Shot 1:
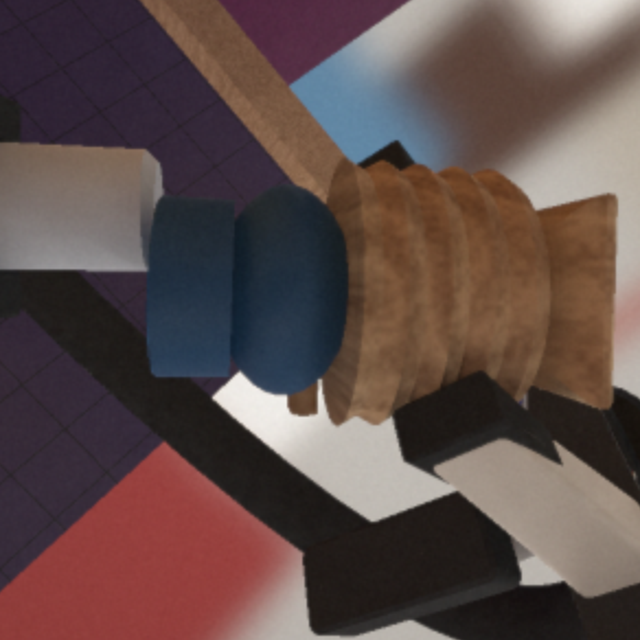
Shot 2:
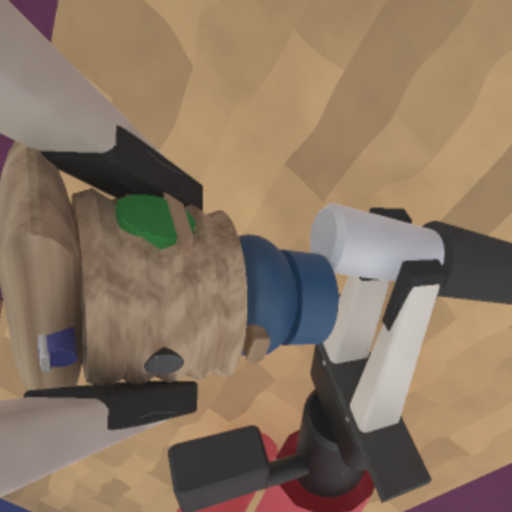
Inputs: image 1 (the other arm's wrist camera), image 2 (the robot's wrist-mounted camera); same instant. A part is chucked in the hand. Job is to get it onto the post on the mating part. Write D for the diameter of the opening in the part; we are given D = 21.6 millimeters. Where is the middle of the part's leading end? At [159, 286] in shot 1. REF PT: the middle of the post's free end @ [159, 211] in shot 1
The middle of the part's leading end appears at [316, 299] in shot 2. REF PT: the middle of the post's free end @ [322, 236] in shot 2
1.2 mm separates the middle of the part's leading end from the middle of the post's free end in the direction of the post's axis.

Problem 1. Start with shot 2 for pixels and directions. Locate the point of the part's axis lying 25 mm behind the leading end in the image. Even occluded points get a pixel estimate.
[227, 296]
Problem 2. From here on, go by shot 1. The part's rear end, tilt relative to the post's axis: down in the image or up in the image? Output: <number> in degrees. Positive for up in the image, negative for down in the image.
-1.8
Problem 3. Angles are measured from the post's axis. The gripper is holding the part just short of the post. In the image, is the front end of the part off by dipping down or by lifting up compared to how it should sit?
up
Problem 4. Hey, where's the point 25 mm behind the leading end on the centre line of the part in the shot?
[322, 290]
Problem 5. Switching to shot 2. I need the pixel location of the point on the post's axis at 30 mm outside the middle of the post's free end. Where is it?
[212, 214]
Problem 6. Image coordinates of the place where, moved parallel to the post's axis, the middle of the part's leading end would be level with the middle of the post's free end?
[319, 299]
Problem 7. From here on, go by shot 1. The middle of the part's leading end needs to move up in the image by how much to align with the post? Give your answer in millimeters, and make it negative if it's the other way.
+12.1
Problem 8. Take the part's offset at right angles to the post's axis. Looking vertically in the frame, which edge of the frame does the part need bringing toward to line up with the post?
The top edge
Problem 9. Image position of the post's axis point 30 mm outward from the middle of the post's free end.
[329, 215]
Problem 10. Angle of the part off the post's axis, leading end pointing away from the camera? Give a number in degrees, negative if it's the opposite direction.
+1.6
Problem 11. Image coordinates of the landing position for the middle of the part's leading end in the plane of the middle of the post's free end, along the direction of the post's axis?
[150, 286]
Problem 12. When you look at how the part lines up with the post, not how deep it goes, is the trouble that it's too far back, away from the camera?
No
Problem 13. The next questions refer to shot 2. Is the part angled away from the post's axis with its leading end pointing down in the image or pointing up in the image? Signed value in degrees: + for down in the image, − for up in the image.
-2.4
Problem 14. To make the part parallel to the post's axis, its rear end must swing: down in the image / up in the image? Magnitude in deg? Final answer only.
2.4° up
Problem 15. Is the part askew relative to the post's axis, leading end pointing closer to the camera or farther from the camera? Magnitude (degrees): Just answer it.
0.5° farther
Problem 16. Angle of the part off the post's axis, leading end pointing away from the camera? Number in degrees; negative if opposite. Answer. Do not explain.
+0.5
